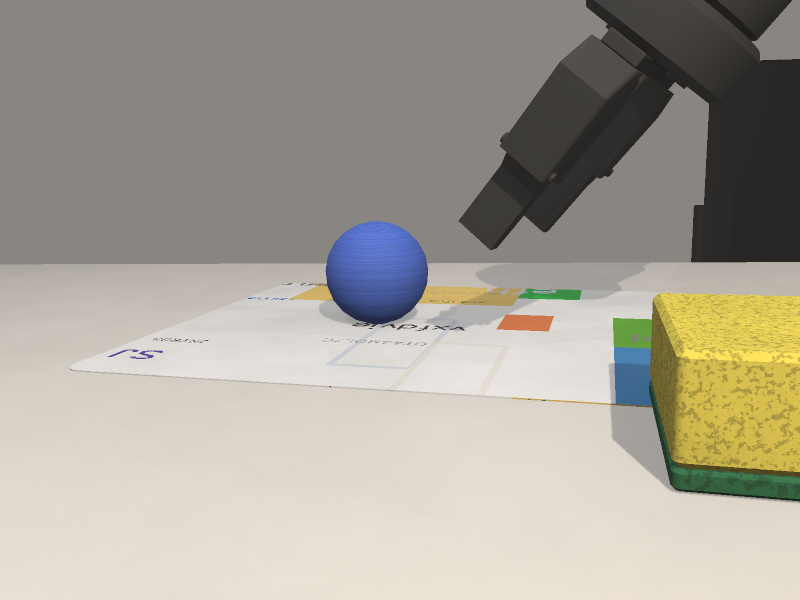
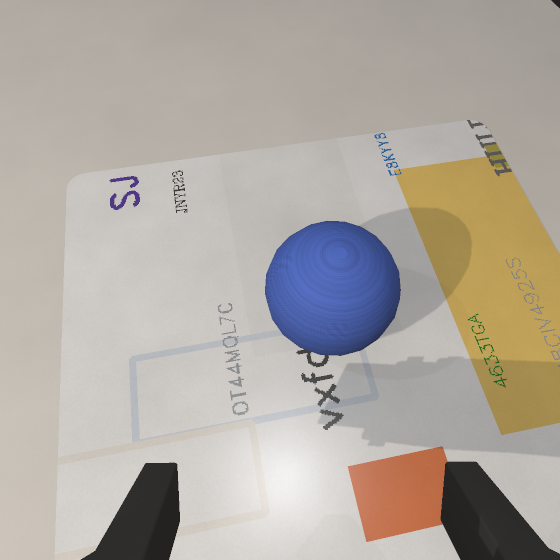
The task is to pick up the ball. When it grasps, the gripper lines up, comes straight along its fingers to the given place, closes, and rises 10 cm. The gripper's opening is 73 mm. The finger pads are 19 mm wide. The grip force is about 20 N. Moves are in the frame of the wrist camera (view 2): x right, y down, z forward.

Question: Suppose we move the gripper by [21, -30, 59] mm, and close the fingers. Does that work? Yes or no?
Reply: No

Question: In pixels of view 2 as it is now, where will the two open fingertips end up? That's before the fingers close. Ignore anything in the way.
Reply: [263, 350] and [442, 349]

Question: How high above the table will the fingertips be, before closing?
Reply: 16 mm

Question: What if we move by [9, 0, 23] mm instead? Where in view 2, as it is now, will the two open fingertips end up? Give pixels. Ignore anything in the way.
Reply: [221, 459] and [444, 459]
